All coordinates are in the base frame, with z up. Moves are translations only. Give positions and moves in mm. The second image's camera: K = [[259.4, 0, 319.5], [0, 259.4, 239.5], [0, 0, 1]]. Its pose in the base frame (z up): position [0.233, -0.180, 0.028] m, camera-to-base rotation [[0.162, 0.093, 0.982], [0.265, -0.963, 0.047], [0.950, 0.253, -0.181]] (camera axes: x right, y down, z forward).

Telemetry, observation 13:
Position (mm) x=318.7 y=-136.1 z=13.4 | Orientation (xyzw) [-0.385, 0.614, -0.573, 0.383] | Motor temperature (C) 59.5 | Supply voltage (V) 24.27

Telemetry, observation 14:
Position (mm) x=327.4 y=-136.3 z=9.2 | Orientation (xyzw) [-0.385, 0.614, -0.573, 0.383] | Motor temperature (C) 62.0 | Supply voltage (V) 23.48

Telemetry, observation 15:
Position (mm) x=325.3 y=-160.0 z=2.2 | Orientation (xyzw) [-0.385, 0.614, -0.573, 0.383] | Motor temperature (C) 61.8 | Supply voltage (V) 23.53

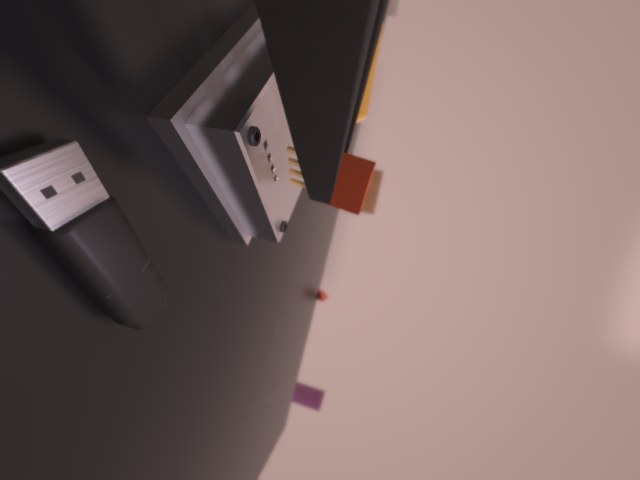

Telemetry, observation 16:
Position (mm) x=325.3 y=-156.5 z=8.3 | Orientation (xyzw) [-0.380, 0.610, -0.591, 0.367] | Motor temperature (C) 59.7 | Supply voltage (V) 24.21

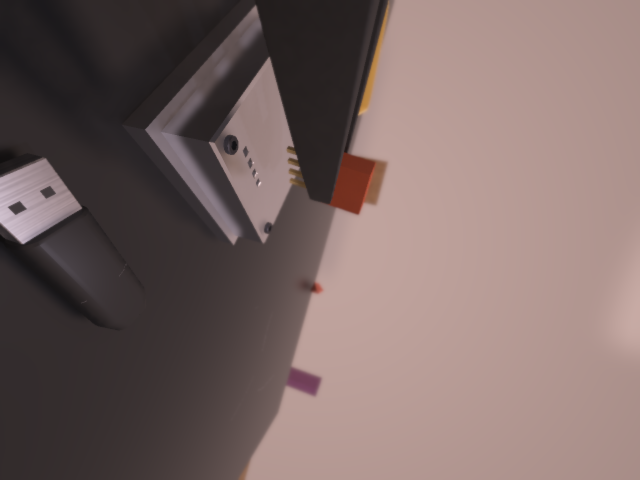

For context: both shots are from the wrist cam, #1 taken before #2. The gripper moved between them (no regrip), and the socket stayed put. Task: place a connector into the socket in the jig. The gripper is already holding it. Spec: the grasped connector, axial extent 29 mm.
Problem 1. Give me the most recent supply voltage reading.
24.21 V

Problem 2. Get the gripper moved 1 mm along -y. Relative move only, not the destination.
x=0.0 y=-1.0 z=0.0

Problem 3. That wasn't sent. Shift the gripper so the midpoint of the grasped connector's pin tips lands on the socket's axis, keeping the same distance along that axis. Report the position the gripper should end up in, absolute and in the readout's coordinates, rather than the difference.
x=319.5 y=-161.8 z=8.3
